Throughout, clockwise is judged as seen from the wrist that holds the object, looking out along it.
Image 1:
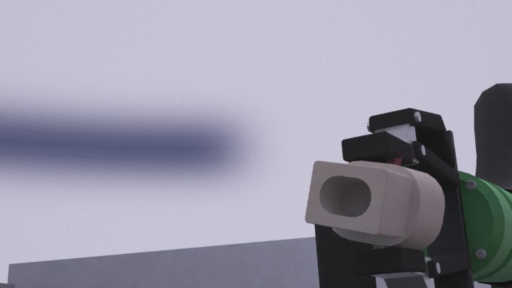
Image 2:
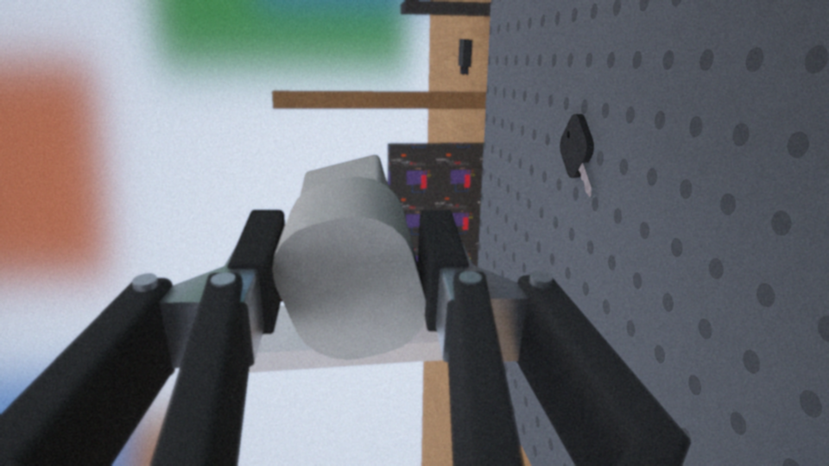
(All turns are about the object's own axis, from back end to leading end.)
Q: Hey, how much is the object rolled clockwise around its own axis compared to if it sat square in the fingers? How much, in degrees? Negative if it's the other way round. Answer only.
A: -16.0
